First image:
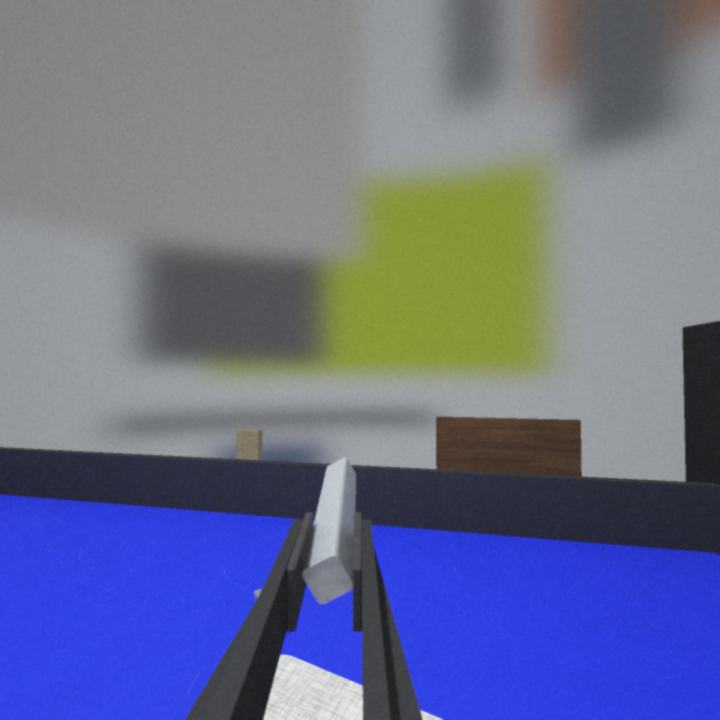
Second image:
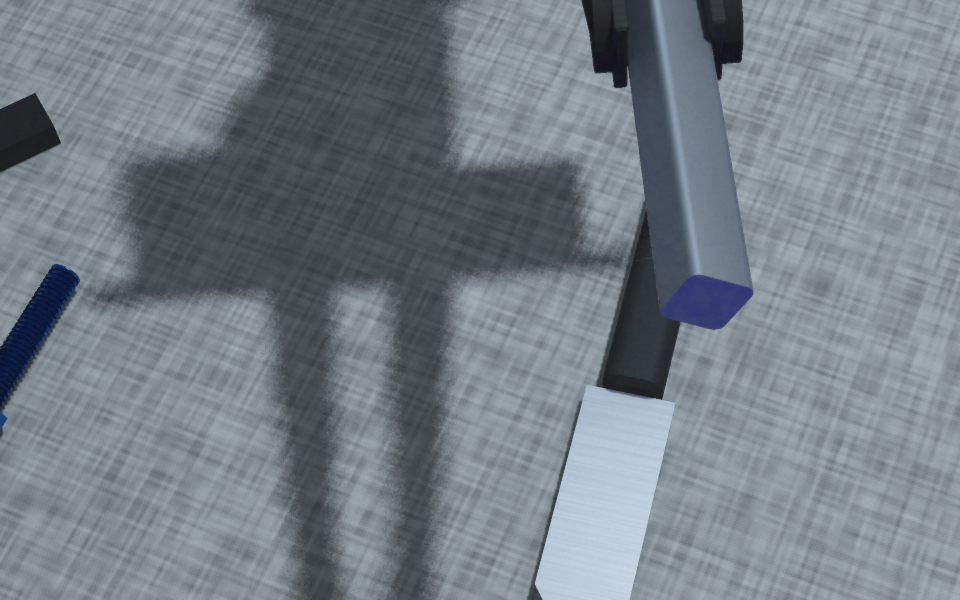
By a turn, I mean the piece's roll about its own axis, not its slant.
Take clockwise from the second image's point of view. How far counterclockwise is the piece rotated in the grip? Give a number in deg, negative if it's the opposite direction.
-29
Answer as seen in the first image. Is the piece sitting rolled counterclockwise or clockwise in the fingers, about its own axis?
counterclockwise
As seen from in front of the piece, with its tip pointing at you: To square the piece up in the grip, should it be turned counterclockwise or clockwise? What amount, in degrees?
counterclockwise, 29°
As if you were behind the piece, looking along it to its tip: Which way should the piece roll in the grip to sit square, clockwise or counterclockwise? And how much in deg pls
clockwise, 29°
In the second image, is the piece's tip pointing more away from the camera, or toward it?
toward
